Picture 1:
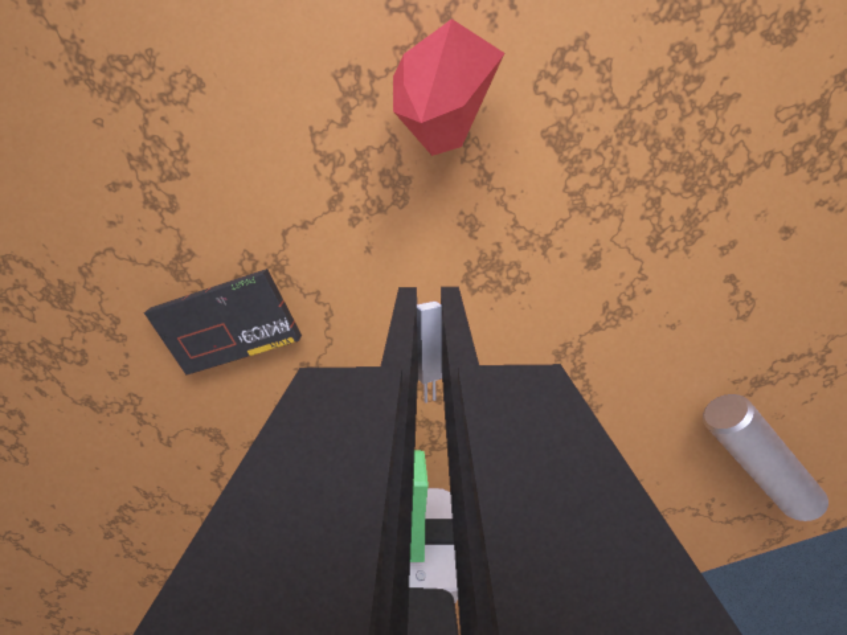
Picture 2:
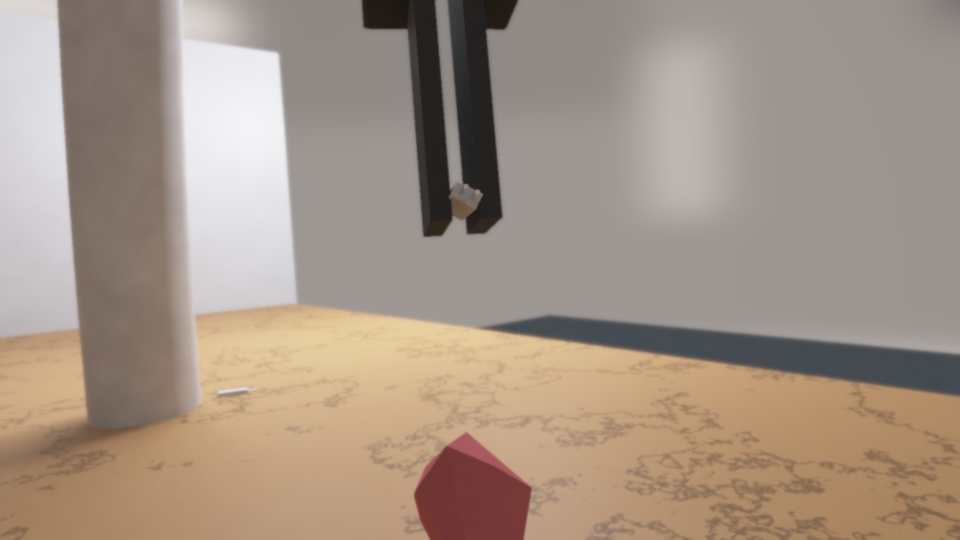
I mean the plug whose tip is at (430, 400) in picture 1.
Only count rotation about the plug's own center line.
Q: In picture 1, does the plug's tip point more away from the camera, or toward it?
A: away
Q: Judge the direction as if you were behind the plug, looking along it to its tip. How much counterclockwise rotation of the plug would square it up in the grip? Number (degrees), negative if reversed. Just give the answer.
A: -28.6
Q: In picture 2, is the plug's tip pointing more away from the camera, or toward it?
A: toward
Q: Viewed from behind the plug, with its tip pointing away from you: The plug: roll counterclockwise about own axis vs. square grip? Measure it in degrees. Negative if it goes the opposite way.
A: 28.6
